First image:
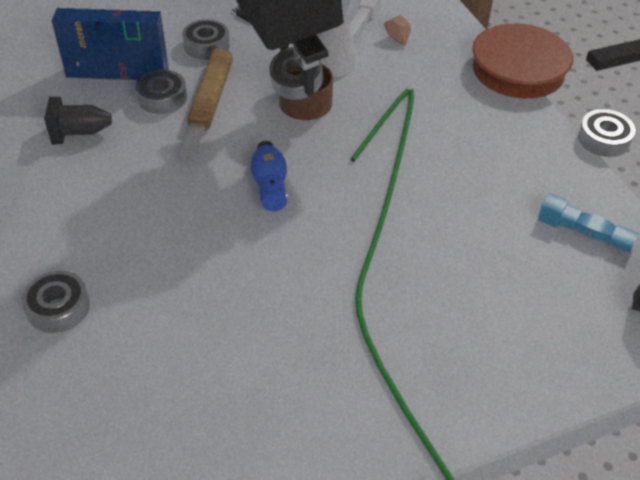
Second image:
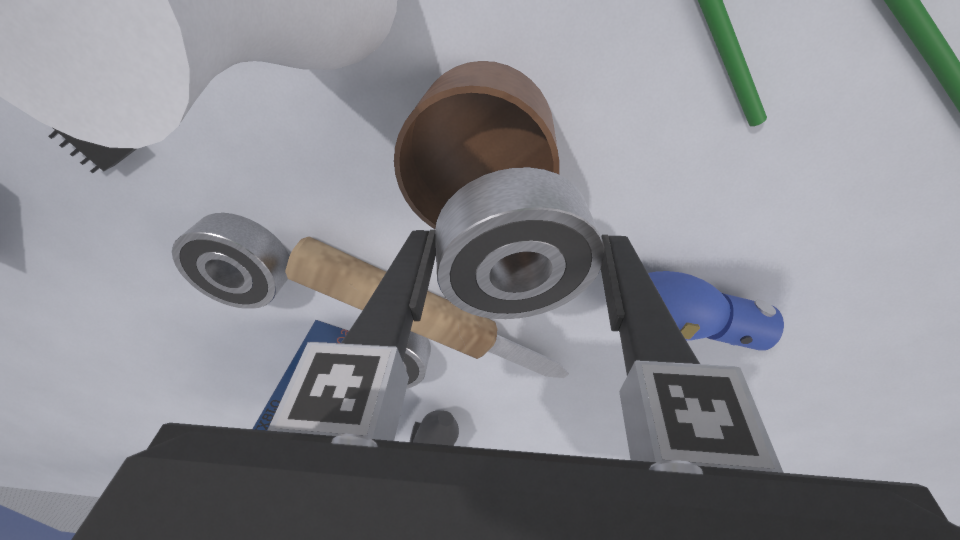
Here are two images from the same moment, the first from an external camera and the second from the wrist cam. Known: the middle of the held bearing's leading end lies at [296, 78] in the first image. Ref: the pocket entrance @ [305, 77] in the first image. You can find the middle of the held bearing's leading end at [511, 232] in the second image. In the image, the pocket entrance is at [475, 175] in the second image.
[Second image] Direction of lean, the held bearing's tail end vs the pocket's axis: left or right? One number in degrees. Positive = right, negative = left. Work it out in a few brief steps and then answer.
Leading end at [511, 232]
10 mm back along its center line: [518, 261]
If it were straight, that would be at [510, 256]
The difference has a component of 8.7 px right
At about 4.16 px/mm, that's 8.7 / 4.16 = 2.1 mm
Its tail end leans asin(2.1 / 10) = 12° that way, so its leading end points left
So: 12

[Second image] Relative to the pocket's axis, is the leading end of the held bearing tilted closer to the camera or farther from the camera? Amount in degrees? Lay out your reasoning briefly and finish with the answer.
Leading end at [511, 232]
10 mm back along its center line: [518, 261]
If it were straight, that would be at [510, 256]
The difference has a component of 4.8 px farther from the camera
At about 3.28 px/mm, that's 4.8 / 3.28 = 1.5 mm
Its tail end leans asin(1.5 / 10) = 9° that way, so its leading end points closer to the camera
So: closer, 9 degrees

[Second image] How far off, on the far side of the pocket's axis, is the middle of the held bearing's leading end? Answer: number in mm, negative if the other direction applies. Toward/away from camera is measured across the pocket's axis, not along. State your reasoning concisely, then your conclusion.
The second image: leading end at [511, 232], pocket at [475, 175]
The first image: leading end at [296, 78], pocket at [305, 77]
Let g be the gap along the axis, d the offset away from the second image's camera, and s the offset to the right in the second image
s ≈ 11.4 mm
In the second image it looks 11.9 mm out along the axis: 0.45 g + 0.89 d - 0.11 s = 11.9
In the first image it looks -1.2 mm out along the axis: 0.79 g - 0.16 d - 0.59 s = -1.2
Solving: g = 9.1 mm, d = 10.2 mm
So: 10.2

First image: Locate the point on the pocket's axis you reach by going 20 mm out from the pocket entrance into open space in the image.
[305, 55]

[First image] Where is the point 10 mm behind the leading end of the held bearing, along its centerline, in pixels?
[295, 70]

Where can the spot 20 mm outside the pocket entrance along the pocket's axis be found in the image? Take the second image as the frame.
[465, 215]

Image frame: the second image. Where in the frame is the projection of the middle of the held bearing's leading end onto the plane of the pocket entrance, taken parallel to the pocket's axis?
[512, 214]

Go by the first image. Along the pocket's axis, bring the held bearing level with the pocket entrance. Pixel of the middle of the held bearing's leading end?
[296, 88]

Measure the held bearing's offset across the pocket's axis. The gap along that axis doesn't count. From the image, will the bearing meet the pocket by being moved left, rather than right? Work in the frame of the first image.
No

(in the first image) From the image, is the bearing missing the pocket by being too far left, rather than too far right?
Yes
